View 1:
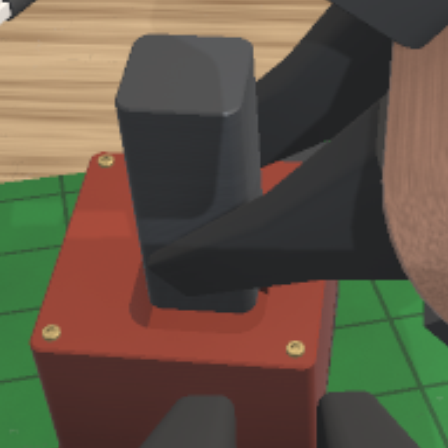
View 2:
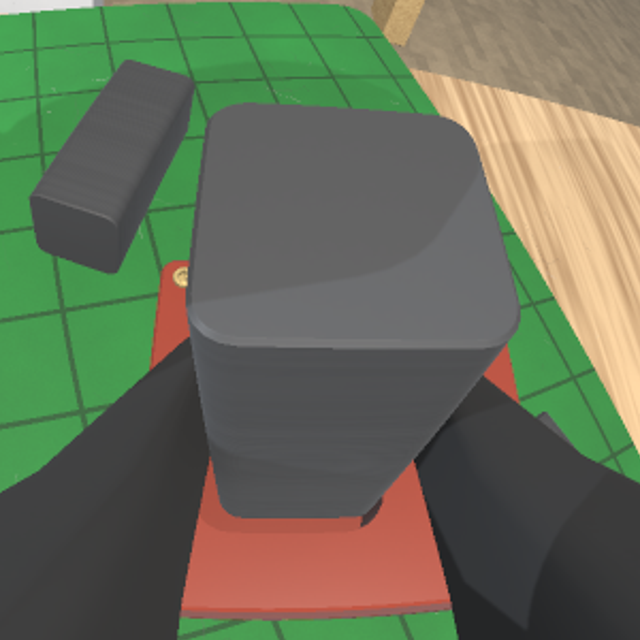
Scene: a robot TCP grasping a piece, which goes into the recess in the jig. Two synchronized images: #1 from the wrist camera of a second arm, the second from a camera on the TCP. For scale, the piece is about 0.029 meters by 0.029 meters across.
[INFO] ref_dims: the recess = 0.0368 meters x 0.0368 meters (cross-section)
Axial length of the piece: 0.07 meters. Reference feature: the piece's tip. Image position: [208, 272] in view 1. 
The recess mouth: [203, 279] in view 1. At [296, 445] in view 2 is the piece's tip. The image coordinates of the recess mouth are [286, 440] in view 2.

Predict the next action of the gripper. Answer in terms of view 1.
It's lined up and straight, so guide it straight in.
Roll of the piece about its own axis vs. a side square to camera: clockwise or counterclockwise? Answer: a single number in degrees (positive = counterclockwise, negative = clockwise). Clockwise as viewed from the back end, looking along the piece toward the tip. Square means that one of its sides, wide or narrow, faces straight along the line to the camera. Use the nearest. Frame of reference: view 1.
-14
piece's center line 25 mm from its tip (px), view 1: [201, 207]
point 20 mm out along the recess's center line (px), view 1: [196, 229]
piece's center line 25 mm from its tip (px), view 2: [308, 395]
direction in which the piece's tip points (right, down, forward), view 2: [-0.11, 0.59, 0.80]
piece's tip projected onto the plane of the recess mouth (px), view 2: [295, 447]
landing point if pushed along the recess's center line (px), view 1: [209, 275]
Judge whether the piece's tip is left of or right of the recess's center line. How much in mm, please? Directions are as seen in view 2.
2.0 mm right
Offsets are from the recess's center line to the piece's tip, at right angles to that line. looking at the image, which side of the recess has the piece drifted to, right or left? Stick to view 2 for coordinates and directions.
right
